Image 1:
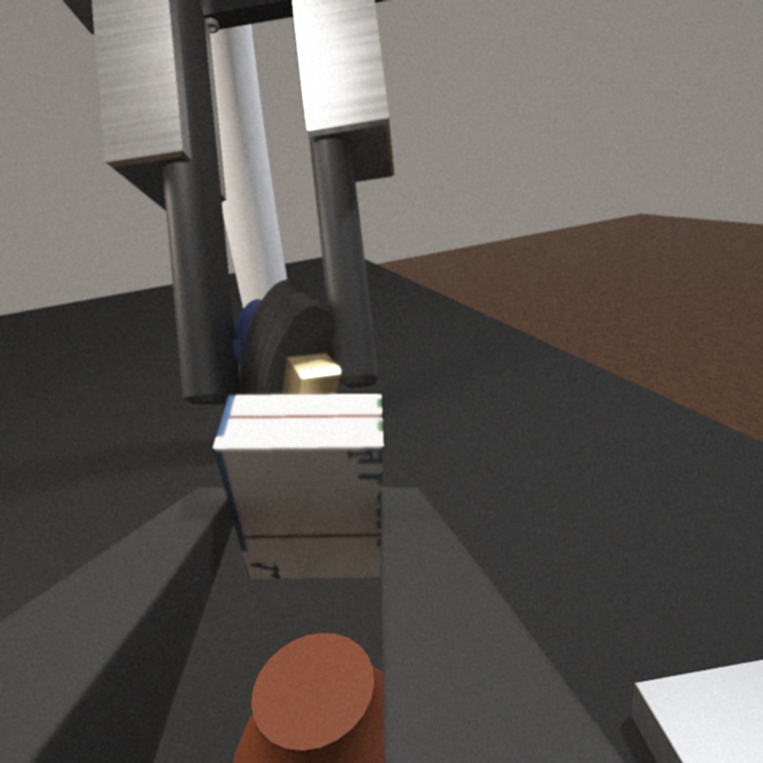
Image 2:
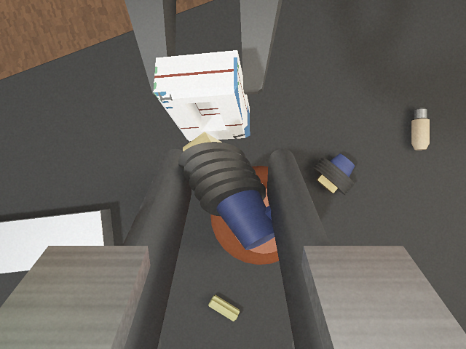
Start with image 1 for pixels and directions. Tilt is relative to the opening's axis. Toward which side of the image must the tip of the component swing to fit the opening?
Left
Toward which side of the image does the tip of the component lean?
Right
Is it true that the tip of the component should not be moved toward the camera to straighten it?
Yes
